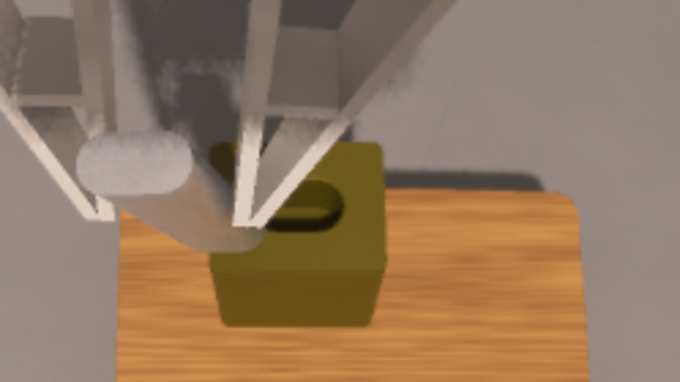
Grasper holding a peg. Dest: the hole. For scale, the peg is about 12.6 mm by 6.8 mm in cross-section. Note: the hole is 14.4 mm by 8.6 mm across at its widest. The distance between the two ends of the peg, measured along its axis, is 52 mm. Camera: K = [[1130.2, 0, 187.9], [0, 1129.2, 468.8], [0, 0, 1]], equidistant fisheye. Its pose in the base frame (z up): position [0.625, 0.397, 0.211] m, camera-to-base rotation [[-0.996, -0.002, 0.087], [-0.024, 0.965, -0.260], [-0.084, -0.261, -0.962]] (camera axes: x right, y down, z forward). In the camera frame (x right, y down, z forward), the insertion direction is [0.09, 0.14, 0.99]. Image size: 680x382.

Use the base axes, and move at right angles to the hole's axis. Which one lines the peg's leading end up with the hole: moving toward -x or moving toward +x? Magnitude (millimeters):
-x, 11.2 mm
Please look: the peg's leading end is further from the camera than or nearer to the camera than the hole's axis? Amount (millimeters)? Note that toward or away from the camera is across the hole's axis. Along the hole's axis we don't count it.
nearer, 5.2 mm
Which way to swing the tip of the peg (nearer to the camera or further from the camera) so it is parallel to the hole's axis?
nearer
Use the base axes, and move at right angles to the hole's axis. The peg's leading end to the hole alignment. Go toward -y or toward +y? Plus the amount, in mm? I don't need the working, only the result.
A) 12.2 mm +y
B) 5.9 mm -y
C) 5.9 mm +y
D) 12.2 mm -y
B
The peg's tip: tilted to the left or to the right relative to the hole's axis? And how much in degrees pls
right, 8°
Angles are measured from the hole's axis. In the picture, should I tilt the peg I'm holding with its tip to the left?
Yes
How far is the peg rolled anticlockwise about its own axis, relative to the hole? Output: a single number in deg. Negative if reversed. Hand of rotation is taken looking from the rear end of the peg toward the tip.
-2
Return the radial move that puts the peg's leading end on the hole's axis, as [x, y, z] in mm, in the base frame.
[-11.2, -5.9, 0.7]
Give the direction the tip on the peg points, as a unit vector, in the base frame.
[-0.12, -0.33, -0.94]
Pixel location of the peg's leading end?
(222, 229)
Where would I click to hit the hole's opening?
(297, 204)
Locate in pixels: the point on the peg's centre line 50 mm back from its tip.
(138, 166)
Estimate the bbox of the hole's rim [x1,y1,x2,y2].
[251, 178, 343, 230]
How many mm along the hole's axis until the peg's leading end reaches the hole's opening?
5.1 mm
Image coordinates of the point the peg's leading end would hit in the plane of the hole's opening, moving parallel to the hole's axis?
(224, 240)
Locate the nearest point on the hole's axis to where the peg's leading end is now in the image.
(297, 192)
